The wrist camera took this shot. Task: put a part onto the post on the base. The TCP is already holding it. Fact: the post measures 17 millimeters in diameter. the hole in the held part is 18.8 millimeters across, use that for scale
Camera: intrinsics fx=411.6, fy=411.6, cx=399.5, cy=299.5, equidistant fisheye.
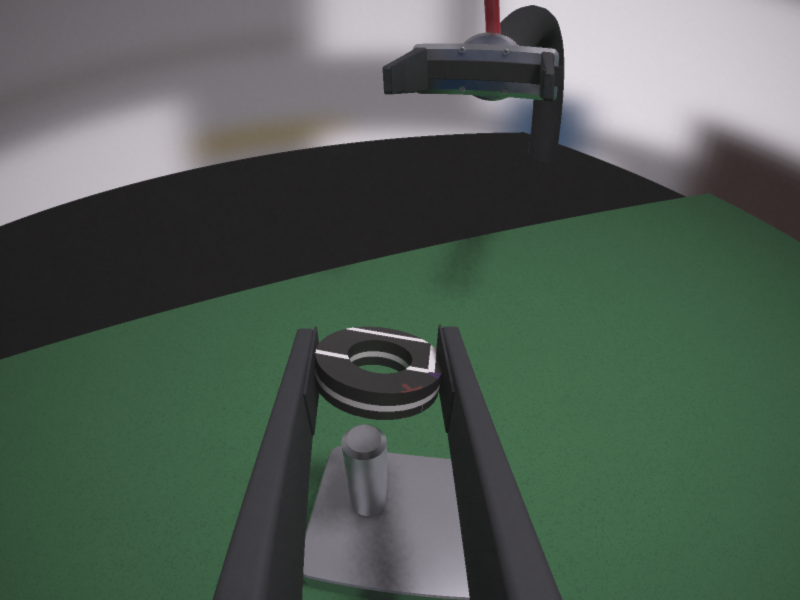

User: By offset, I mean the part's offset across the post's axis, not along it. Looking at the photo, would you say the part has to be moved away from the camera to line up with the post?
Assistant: Yes

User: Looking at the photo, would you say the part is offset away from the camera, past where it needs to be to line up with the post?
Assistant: No

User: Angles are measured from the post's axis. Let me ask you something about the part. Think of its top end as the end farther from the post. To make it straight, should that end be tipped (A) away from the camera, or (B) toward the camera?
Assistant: B

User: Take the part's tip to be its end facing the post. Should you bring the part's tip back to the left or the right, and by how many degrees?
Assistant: The right, 7°

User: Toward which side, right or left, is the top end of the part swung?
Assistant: right

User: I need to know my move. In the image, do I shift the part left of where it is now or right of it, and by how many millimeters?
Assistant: Left of it, 5 mm
